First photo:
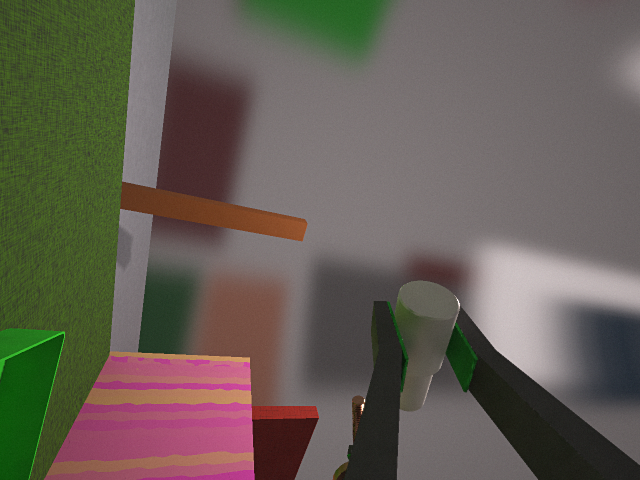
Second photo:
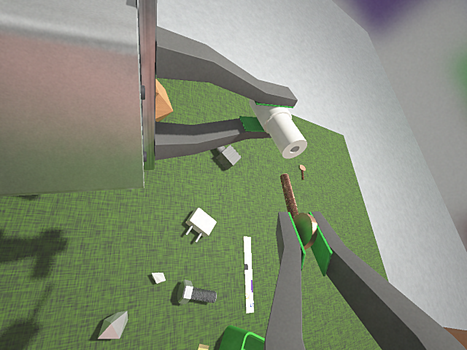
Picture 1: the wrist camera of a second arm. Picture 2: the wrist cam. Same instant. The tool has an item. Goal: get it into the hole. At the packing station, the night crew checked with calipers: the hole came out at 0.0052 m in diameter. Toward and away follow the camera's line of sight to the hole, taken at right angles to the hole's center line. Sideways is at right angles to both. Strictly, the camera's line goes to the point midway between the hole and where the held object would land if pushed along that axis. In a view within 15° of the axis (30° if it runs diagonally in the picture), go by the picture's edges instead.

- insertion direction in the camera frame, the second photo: [-0.31, -0.78, 0.54]
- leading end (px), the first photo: x=358, y=399
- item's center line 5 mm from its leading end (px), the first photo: x=358, y=411

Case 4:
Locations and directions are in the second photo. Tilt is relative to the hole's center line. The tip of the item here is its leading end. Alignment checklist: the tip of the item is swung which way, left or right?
right
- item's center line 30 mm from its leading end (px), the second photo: x=295, y=224
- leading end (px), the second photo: x=284, y=176
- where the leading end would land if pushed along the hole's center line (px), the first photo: x=359, y=392

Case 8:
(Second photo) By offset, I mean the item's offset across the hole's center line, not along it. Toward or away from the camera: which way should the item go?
Toward the camera

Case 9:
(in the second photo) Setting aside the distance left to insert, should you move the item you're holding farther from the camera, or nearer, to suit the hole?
Nearer
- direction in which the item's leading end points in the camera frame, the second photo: [-0.02, -0.73, 0.68]
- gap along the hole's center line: 4.7 mm
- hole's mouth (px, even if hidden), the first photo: x=404, y=392
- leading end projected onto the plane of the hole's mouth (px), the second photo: x=280, y=169

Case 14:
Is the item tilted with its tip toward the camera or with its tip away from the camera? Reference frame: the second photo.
It's tilted 16° with its tip away from the camera.
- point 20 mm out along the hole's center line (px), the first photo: x=397, y=423
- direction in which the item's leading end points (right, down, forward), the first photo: [-0.04, -0.98, -0.19]
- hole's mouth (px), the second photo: x=294, y=149
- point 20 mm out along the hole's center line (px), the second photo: x=314, y=180
